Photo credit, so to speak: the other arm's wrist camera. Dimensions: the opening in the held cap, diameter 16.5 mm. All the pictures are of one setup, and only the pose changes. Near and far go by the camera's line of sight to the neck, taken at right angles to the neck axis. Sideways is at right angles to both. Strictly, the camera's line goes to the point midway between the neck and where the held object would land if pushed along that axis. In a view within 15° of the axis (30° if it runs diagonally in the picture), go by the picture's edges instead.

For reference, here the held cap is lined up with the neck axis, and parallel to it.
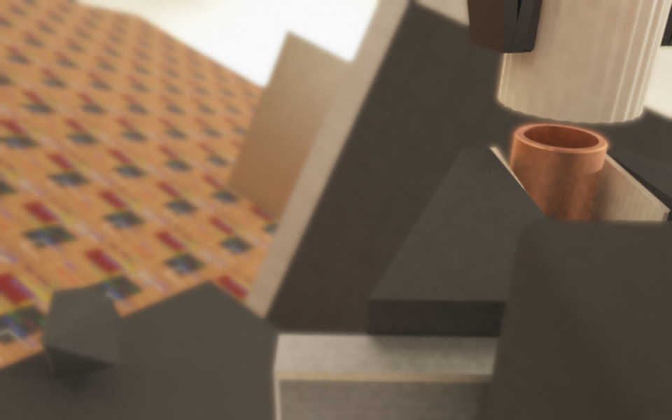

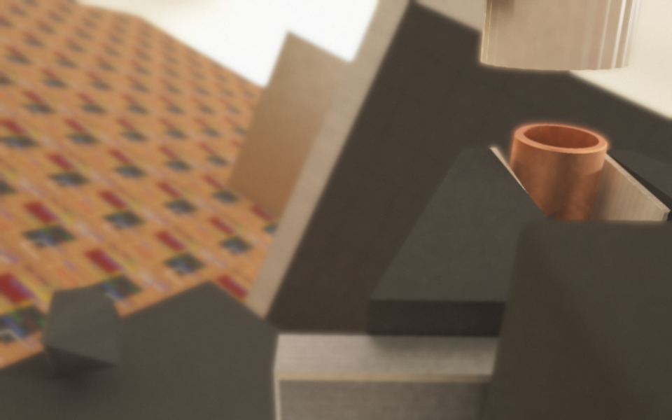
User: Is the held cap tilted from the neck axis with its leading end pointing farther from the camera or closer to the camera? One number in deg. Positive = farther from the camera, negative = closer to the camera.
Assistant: -4

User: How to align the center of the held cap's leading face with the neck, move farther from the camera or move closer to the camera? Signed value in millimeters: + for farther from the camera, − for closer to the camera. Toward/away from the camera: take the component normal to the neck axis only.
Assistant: +2.2
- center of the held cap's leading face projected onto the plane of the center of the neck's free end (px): [538, 137]

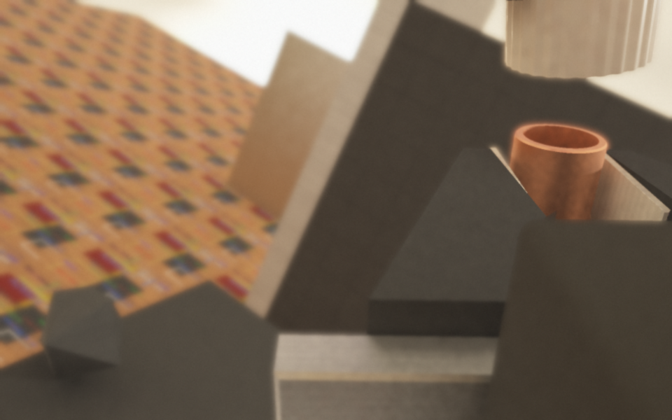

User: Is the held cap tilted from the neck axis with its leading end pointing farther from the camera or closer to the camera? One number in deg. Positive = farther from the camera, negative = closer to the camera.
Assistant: +6

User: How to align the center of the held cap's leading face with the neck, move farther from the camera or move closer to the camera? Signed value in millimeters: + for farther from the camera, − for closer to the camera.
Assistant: -1.9
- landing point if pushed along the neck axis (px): [560, 133]

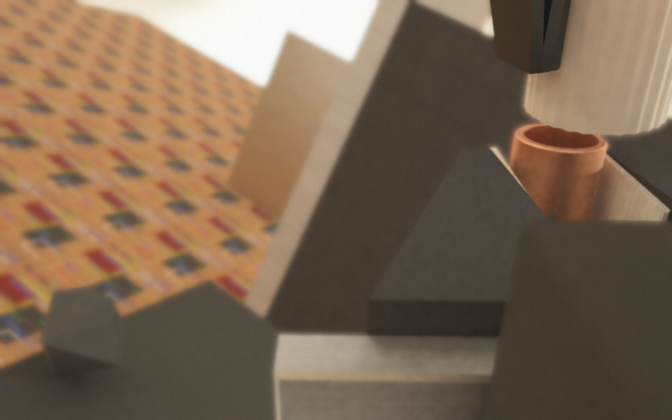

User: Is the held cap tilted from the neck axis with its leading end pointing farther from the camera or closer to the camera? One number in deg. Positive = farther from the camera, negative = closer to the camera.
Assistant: +6

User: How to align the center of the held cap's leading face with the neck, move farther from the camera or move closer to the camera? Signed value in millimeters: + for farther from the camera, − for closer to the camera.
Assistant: -4.0
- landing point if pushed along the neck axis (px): [587, 133]

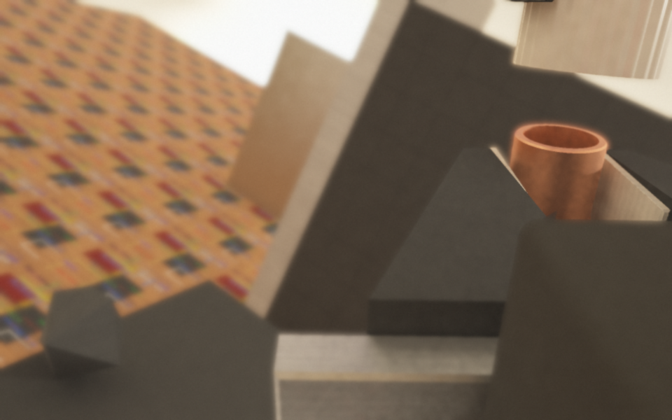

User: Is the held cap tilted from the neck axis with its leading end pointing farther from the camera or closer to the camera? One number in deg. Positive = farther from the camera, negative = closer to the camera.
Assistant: -8

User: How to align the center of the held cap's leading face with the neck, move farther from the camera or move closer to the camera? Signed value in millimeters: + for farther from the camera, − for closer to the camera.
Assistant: -1.5
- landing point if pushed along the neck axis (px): [569, 135]

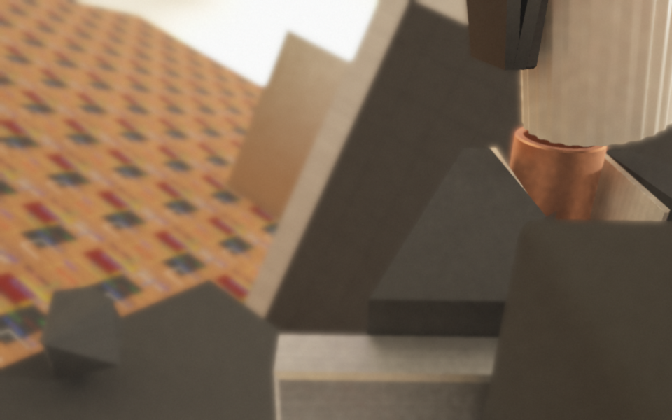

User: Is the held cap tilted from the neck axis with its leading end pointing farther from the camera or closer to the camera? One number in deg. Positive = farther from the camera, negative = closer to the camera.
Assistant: +9

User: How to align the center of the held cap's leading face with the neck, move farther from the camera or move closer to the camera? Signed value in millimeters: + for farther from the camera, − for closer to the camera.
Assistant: +0.7
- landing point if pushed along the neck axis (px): [588, 141]

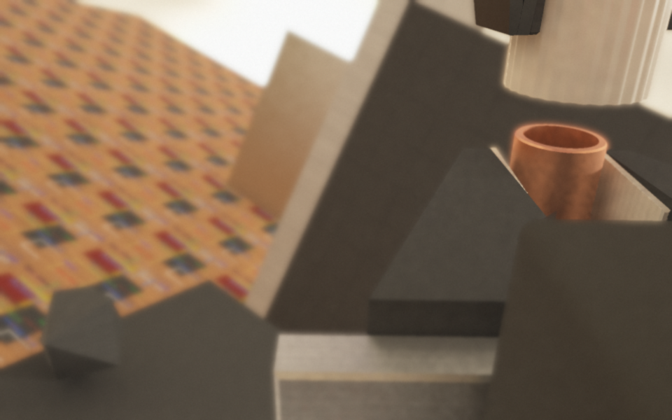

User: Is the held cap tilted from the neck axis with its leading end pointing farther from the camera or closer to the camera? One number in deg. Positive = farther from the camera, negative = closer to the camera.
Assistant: -1

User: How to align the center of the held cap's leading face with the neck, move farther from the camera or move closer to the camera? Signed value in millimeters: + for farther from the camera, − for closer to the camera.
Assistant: -0.5
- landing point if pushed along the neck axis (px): [563, 135]

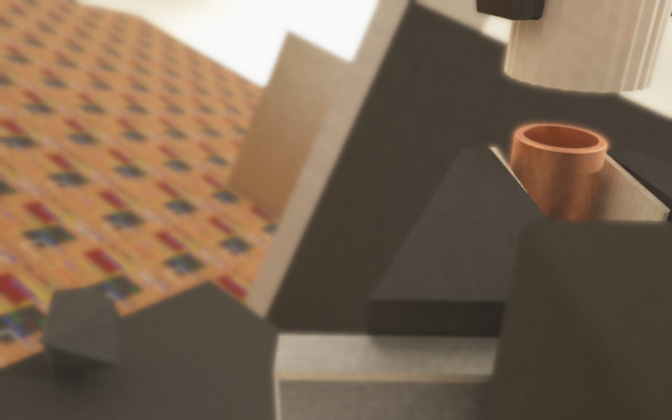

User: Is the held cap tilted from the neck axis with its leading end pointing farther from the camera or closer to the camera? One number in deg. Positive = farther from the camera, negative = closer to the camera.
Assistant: 0

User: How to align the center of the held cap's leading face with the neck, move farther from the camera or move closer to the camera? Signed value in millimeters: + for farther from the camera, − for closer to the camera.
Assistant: -0.4
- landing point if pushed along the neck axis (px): [562, 135]
